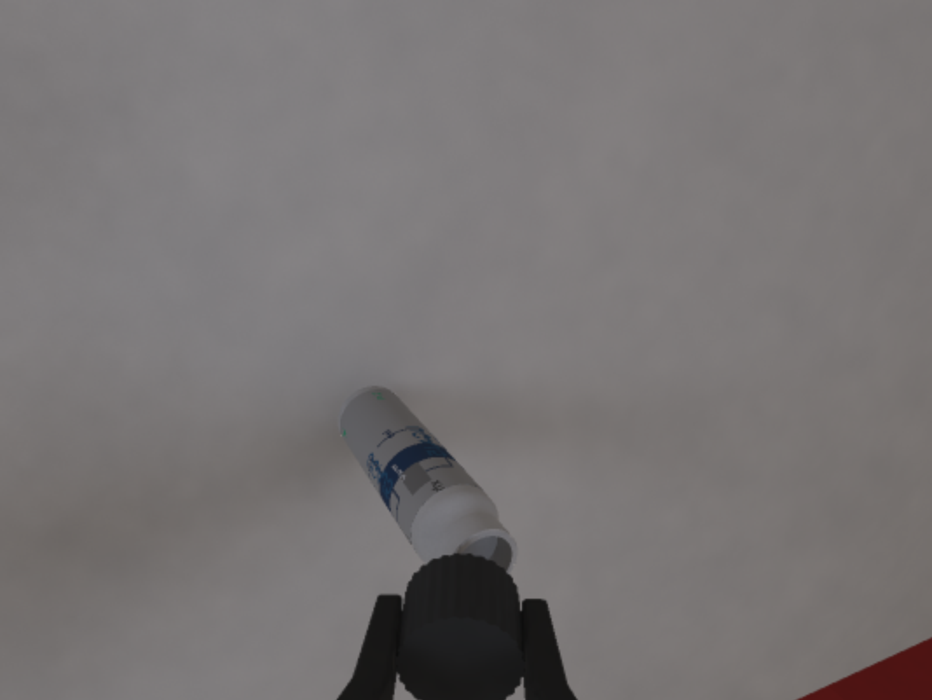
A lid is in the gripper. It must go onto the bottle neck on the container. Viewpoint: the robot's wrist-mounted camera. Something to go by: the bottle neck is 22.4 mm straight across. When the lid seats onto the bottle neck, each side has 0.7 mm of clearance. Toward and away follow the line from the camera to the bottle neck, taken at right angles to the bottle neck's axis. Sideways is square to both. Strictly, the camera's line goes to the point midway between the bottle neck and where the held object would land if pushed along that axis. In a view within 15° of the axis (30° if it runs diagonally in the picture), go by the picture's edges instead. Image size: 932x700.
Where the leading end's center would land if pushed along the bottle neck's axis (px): (445, 575)
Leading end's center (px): (462, 599)
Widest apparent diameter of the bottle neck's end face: 78 px
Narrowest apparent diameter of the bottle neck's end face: 54 px
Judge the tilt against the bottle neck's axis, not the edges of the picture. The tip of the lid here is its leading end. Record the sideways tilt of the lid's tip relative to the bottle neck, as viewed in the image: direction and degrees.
Right, 23°
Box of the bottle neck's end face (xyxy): [448, 531, 516, 596]
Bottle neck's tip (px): (483, 564)
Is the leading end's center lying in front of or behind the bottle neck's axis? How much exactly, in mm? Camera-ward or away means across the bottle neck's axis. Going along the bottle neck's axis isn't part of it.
5.6 mm in front
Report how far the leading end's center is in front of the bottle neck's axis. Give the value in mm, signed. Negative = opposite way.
+5.6
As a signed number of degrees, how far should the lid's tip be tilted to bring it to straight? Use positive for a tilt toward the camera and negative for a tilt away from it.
+13°
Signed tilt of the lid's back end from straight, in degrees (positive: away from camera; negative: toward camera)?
-13°
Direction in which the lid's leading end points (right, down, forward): [0.03, -0.41, 0.91]
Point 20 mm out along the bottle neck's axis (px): (519, 611)
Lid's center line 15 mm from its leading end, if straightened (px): (488, 639)
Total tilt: 26 deg
